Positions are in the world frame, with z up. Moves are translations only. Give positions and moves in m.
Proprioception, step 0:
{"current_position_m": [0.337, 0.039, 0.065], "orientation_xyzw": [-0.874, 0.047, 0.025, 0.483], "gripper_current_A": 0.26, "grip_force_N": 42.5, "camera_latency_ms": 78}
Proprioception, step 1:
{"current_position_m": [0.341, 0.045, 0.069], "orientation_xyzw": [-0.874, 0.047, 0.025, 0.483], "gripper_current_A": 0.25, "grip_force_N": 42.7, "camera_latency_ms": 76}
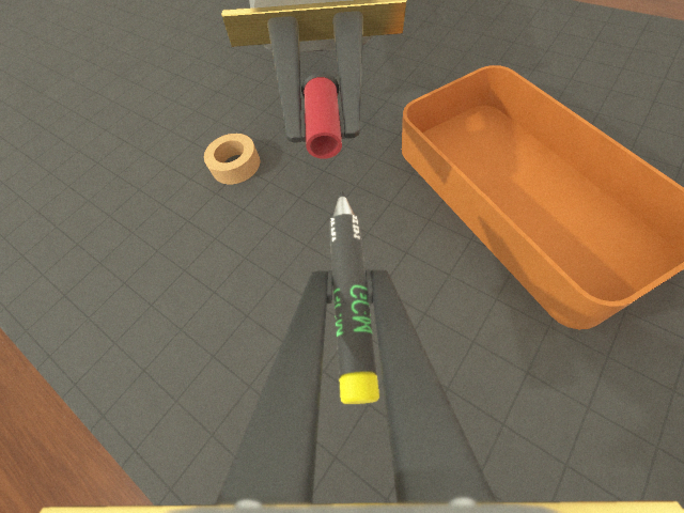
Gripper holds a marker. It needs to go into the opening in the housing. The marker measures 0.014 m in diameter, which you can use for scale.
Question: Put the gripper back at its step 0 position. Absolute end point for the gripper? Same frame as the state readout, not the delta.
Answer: [0.337, 0.039, 0.065]

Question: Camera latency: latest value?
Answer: 76 ms
